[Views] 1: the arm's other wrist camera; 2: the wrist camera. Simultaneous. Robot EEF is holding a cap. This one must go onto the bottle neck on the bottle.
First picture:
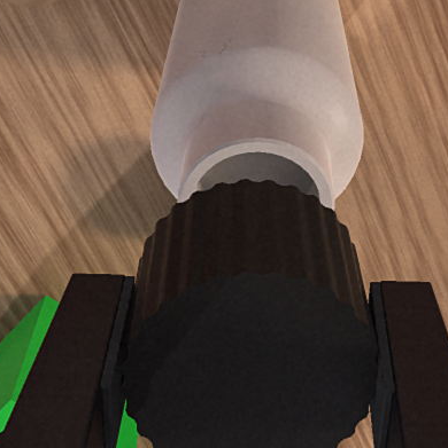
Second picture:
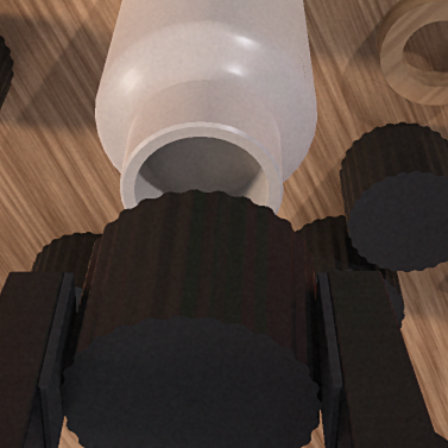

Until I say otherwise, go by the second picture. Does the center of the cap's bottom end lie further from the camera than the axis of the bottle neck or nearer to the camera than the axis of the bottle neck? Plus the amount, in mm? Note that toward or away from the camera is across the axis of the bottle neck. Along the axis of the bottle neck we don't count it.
0.7 mm further
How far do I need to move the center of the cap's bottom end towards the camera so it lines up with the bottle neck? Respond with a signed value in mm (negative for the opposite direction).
0.7
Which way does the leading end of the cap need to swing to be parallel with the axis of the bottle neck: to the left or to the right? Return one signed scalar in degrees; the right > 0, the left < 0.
-2
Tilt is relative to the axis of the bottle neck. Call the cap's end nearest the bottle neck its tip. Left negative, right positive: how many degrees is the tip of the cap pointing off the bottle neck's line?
2°
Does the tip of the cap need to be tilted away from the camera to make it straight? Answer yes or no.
yes
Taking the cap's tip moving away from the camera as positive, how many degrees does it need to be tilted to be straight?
3°
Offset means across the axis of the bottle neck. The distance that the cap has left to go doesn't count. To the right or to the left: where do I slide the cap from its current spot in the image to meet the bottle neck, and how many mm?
To the left, 0.9 mm
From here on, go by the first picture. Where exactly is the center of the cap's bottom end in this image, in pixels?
(249, 274)
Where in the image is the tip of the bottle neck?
(256, 207)
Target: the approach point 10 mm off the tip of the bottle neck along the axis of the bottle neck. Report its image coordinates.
(255, 247)
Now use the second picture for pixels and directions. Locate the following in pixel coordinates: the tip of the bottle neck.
(201, 192)
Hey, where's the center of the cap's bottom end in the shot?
(202, 275)
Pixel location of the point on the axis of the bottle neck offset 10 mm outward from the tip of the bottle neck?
(198, 236)
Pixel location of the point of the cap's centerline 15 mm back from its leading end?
(193, 369)
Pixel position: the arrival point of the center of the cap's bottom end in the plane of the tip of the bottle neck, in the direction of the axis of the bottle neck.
(207, 196)
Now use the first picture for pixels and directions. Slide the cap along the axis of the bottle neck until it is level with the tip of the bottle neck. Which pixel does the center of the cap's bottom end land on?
(251, 203)
